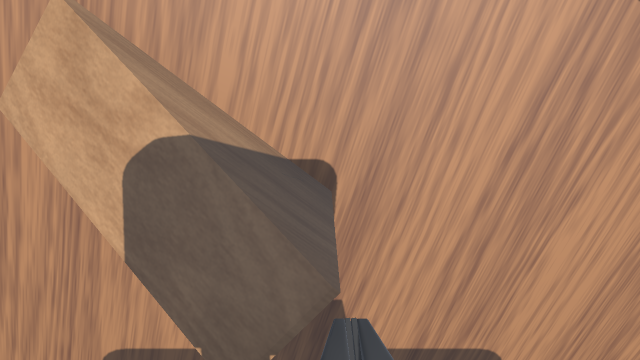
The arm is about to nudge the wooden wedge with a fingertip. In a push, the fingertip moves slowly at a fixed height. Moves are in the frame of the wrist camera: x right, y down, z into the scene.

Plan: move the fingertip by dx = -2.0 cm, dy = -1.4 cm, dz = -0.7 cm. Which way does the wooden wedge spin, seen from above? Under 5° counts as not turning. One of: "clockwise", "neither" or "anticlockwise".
neither

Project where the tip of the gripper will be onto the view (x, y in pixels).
(273, 276)
